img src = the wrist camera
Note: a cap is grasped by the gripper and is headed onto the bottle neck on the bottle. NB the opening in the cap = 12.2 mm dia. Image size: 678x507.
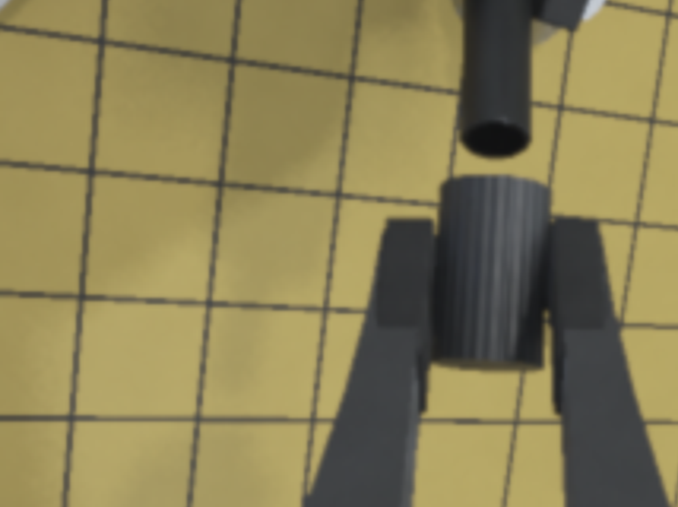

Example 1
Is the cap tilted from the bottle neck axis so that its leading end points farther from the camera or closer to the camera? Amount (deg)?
17° closer
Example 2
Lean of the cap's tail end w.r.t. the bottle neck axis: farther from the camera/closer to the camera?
farther
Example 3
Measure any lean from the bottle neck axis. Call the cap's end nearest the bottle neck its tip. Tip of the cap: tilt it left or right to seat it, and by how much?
Left by 2°
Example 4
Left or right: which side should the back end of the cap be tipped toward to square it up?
Right
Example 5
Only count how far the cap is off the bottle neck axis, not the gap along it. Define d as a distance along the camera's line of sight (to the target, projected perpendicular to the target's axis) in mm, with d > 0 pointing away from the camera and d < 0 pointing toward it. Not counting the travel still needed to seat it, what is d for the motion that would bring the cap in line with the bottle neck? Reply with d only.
-1.9
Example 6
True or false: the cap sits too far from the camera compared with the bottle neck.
True
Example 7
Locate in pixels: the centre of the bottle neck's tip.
(495, 140)
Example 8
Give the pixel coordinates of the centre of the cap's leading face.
(496, 188)
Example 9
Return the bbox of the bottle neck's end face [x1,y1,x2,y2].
[459, 119, 531, 160]
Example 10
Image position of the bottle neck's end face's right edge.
(531, 141)
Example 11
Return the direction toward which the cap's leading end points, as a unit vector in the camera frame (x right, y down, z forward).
[0.05, -0.98, 0.17]
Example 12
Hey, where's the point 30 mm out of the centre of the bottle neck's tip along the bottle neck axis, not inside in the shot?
(493, 318)
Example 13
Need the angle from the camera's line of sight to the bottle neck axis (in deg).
56
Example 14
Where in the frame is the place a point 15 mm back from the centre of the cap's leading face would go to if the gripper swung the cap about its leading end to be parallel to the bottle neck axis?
(495, 277)
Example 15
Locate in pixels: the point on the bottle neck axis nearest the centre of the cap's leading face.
(495, 182)
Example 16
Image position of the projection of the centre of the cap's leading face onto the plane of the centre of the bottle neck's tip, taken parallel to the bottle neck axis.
(496, 147)
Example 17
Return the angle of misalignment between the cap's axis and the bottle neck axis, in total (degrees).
17
